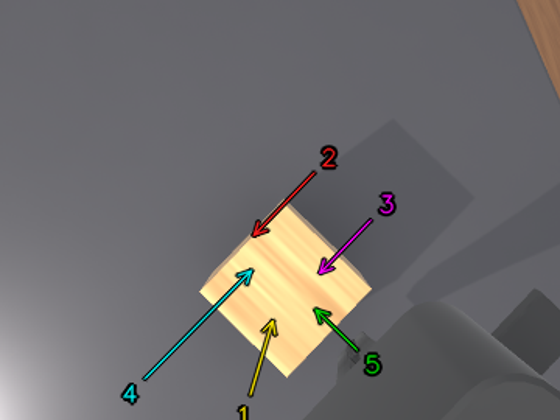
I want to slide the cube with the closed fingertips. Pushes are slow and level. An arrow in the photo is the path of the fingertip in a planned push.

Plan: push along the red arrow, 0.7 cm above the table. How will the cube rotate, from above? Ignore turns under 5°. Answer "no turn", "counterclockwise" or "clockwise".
counterclockwise
